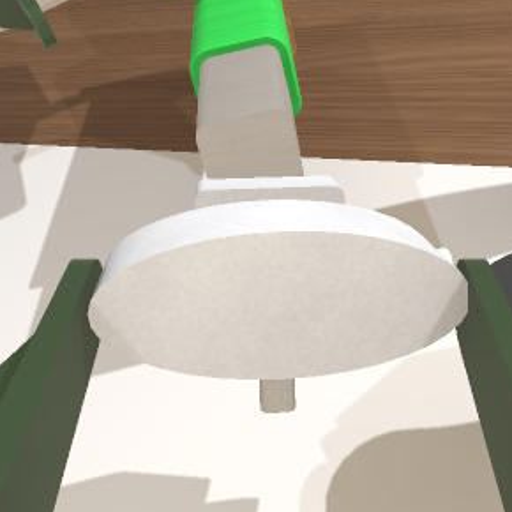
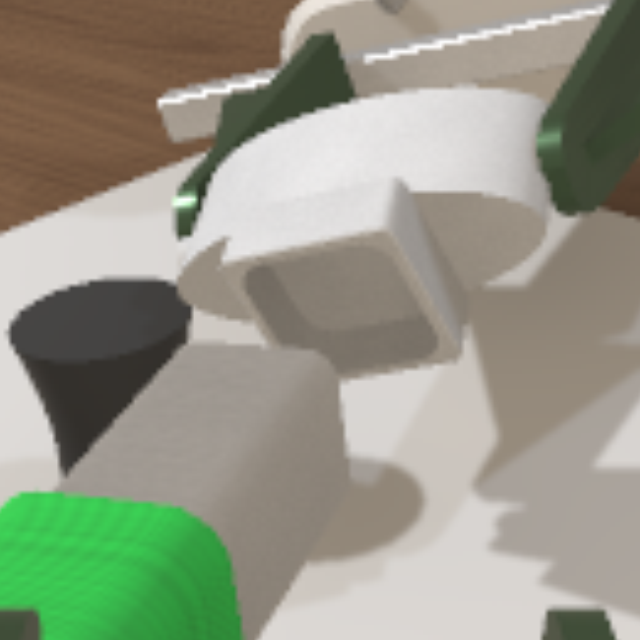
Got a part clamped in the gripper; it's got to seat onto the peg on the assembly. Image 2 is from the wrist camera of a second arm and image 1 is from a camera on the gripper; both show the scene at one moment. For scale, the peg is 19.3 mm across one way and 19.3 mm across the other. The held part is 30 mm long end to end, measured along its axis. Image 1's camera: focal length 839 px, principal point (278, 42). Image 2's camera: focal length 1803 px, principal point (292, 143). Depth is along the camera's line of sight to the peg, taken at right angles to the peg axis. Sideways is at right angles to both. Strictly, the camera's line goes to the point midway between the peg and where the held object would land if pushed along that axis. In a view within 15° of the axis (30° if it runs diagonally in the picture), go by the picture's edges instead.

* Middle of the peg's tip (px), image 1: (250, 158)
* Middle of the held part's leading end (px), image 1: (266, 247)
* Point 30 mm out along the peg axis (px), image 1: (256, 246)
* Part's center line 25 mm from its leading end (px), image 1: (280, 294)
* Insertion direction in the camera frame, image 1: [-0.06, -0.37, 0.93]
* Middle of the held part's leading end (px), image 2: (340, 313)
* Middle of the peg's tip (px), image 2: (262, 423)
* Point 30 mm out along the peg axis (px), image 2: (353, 302)
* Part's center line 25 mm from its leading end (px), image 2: (373, 179)
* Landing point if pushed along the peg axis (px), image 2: (250, 431)
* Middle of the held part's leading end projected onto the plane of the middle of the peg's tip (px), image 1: (259, 161)
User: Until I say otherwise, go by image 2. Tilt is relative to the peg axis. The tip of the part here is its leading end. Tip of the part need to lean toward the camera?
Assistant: Yes
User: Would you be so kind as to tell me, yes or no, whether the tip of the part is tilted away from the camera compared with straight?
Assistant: Yes
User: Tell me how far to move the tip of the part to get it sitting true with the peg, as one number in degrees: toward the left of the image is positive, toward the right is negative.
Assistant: 17°
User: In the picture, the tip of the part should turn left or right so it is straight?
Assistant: left
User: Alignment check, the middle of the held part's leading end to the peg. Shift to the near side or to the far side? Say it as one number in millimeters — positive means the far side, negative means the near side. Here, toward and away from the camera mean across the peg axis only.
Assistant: -2
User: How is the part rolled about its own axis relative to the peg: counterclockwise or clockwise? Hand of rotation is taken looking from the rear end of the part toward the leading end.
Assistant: Clockwise
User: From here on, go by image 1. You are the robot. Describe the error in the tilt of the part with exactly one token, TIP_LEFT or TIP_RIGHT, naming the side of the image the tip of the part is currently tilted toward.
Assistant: TIP_LEFT
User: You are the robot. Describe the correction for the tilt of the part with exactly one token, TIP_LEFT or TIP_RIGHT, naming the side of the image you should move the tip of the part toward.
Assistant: TIP_RIGHT
